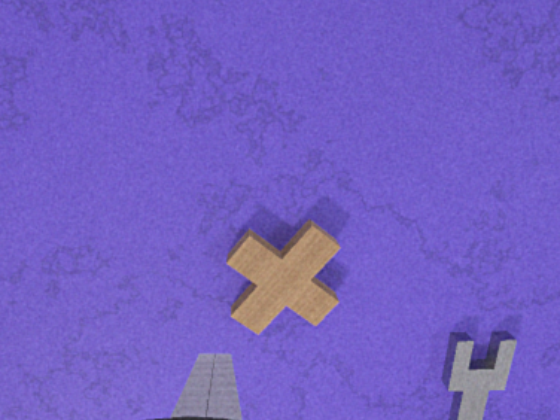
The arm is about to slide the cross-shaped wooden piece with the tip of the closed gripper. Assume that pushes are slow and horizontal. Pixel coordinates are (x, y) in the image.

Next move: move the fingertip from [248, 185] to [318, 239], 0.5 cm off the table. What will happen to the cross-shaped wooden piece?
It slides, and turns clockwise by about 20° (seen from above).
